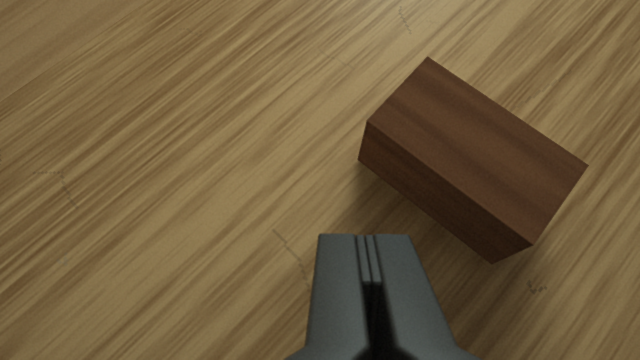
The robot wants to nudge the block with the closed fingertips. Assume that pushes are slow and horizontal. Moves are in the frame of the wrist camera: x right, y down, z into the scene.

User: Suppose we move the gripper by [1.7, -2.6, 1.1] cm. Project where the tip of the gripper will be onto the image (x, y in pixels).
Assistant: [426, 158]

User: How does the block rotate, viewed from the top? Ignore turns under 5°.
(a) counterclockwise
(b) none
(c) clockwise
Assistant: c

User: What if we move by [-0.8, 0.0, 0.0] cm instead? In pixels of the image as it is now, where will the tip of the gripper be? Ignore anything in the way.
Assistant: [322, 278]
